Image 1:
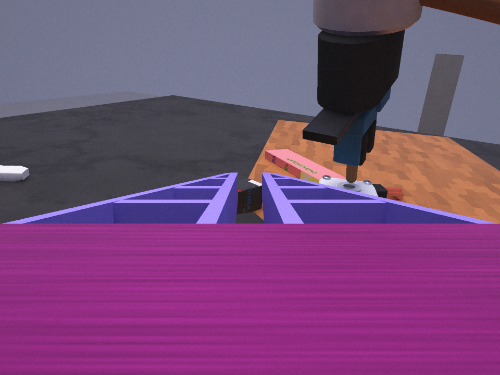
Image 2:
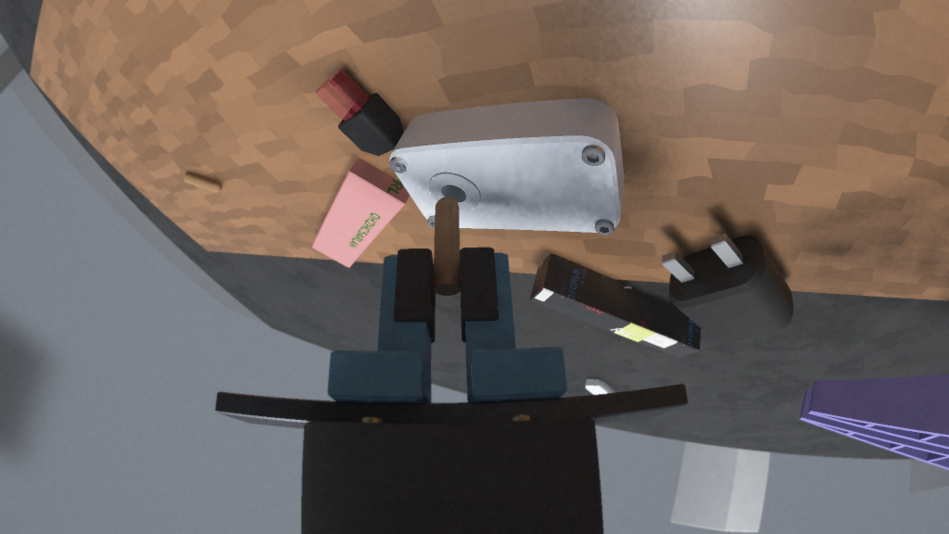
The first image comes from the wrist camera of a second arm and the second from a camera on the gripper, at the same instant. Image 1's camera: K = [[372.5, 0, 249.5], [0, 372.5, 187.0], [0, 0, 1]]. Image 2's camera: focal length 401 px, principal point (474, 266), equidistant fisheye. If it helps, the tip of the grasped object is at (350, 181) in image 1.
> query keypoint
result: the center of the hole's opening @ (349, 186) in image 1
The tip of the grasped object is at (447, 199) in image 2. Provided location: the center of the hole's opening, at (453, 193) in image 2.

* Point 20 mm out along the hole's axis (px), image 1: (353, 160)
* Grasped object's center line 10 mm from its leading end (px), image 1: (351, 170)
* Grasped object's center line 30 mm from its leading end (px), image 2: (446, 279)
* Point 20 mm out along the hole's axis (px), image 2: (433, 241)
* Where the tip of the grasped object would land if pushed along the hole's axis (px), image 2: (450, 192)
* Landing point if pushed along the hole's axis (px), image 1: (350, 185)
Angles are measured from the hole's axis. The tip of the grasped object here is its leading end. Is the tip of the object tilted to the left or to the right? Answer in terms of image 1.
The tip is tilted to the right.
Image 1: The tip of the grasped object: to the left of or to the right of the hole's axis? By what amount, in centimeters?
Right, 0.1 cm
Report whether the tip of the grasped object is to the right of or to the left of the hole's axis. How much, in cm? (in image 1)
Right, 0.1 cm
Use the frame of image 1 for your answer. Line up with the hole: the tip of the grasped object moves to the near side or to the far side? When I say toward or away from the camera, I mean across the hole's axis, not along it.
Near side
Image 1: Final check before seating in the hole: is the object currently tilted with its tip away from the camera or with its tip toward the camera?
It is tilted with its tip 18° away from the camera.
